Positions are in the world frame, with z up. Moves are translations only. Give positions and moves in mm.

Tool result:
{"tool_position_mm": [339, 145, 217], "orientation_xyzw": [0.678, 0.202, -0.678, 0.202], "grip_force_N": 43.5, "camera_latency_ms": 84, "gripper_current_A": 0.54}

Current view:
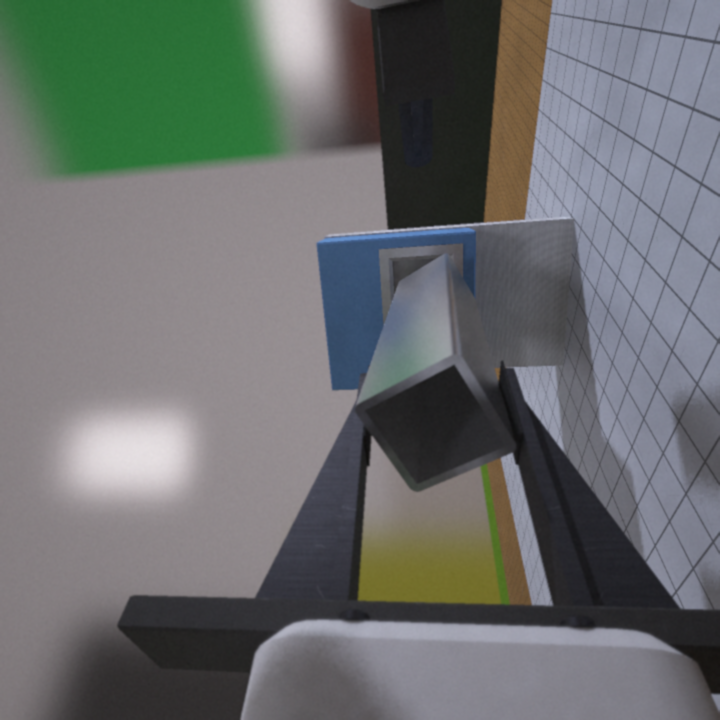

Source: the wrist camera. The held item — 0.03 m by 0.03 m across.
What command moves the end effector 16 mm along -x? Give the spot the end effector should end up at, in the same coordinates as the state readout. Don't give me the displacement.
[323, 145, 217]
